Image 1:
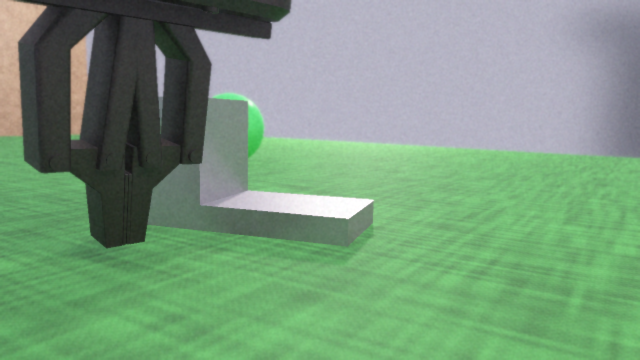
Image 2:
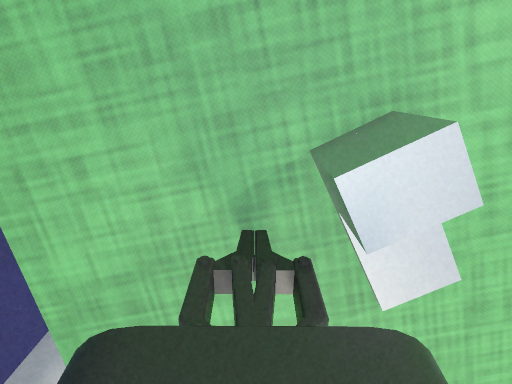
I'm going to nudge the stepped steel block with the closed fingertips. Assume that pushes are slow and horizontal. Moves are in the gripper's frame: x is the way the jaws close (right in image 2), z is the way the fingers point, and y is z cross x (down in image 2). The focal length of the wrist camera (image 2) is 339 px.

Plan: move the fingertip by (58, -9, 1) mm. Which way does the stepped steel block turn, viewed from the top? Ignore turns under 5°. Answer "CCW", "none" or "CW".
CCW

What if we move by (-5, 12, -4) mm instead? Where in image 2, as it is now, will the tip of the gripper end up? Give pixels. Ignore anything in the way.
(244, 264)
